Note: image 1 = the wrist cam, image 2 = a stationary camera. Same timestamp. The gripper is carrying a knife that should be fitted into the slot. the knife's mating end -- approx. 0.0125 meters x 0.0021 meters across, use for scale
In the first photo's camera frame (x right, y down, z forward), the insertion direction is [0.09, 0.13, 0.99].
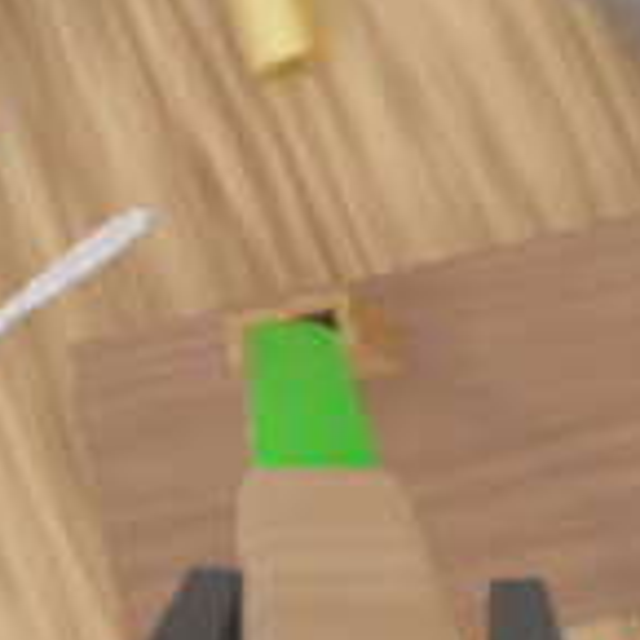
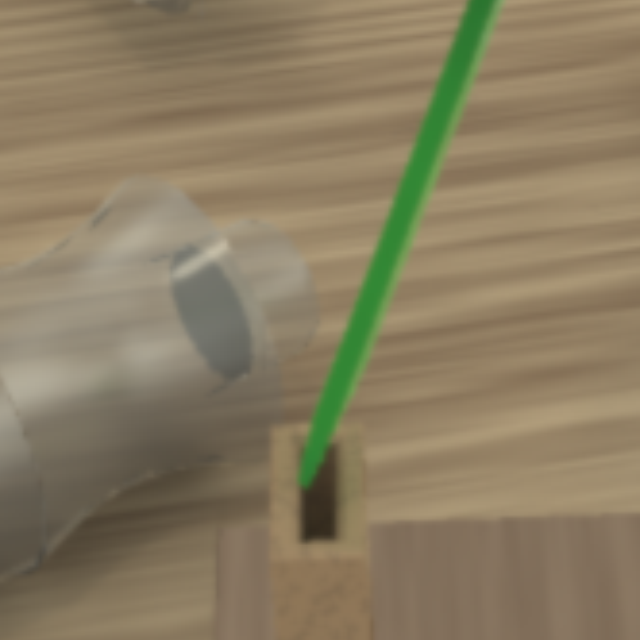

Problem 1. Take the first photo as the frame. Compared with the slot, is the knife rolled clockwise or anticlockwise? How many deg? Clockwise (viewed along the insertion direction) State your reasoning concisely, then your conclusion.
Across its tip, its midline runs from [259, 324] to [312, 325]
Matched to the slot, that would run from [260, 330] to [312, 318]
So it's rolled about 14° clockwise
=> clockwise, 14 degrees

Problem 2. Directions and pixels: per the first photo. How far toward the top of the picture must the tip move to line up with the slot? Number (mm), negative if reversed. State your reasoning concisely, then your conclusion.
Tip at [286, 324], slot at [289, 329]
Gap along the axis ≈ 2.2 mm
Pushed straight in, it lands at [289, 326]
Its miss has a component of 3.0 px toward the top of the picture
Scale that way ≈ 6.81 px/mm
Offset = 3.0 / 6.81 = 0.4 mm
=> -0.4

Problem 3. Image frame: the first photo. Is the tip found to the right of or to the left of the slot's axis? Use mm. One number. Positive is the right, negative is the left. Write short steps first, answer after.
Tip at [286, 324], slot at [289, 329]
Gap along the axis ≈ 2.2 mm
Pushed straight in, it lands at [289, 326]
Its miss has a component of 0.7 px to the left
Scale that way ≈ 6.7 px/mm
Offset = 0.7 / 6.7 = 0.1 mm
=> -0.1

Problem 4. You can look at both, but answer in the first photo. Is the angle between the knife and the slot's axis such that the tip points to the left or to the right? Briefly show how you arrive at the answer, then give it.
Tip at [286, 324]
50 mm back along its center line: [305, 427]
If it were straight, that would be at [200, 284]
The difference has a component of 99.9 px to the right
At about 8.72 px/mm, that's 99.9 / 8.72 = 11.5 mm
Its rear end leans asin(11.5 / 50) = 13° that way, so its tip points to the left
=> left

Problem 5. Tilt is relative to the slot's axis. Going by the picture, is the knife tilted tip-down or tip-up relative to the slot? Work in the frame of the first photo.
tip-up

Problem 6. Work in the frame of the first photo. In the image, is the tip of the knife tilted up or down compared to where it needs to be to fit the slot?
up
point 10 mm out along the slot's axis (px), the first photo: [276, 322]
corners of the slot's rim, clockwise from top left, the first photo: [242, 327], [333, 307], [337, 330], [247, 350]
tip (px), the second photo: [311, 467]
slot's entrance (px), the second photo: [317, 486]
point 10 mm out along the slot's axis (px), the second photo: [312, 395]
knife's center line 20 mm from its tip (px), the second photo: [385, 269]
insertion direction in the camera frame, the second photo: [0.02, 0.76, 0.65]
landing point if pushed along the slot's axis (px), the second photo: [312, 487]

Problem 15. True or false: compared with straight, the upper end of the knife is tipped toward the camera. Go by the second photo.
False
